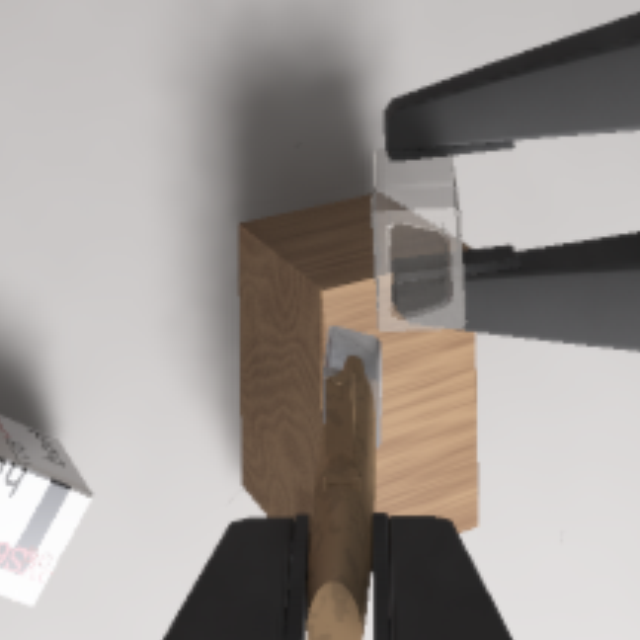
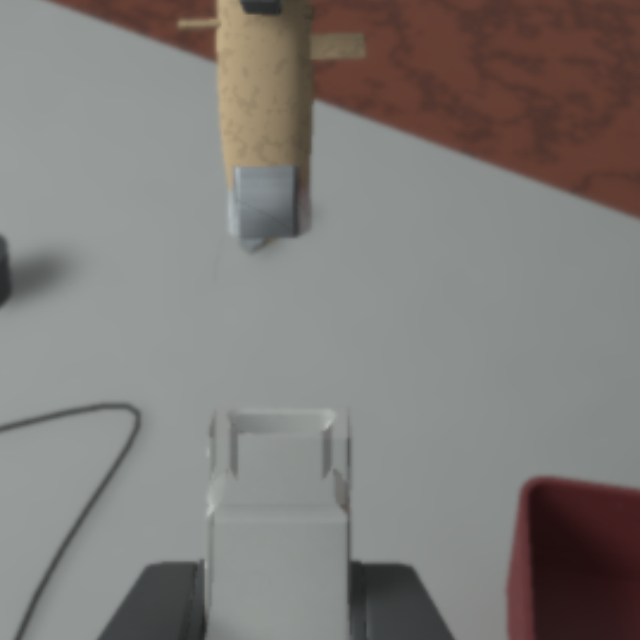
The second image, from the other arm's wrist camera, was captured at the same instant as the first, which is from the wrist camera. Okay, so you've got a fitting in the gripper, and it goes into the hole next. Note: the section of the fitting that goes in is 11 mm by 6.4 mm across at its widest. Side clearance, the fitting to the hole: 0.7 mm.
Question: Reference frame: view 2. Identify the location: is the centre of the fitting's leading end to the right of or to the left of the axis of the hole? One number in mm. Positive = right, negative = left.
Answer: -1.7
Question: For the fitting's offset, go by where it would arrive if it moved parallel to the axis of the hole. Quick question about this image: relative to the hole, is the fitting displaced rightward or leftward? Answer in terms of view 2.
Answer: It's displaced leftward.
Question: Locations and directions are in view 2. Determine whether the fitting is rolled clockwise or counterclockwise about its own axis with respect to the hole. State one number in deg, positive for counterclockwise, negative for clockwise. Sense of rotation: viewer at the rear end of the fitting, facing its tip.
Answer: -2.6
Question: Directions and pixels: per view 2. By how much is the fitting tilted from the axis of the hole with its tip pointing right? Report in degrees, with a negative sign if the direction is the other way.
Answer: 2.1
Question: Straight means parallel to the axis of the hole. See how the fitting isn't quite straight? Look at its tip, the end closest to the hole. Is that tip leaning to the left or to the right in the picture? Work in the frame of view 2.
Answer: Right
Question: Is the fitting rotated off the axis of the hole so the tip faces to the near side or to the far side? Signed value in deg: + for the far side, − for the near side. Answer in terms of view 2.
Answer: -1.4
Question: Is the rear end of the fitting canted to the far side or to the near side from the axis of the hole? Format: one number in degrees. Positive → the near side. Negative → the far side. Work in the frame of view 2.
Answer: -1.4
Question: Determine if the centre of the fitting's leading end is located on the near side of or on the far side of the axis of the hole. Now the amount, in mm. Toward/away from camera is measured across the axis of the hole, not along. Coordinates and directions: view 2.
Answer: Far side, 8.3 mm
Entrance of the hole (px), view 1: (419, 270)
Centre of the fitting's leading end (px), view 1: (355, 368)
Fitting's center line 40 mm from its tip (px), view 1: (334, 630)
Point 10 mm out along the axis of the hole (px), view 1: (421, 307)
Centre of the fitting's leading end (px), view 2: (269, 235)
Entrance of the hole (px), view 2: (280, 420)
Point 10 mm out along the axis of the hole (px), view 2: (281, 332)
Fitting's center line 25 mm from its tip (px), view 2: (264, 40)
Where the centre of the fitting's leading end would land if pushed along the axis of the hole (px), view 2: (266, 398)
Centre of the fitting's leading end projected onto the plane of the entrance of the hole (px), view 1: (358, 287)
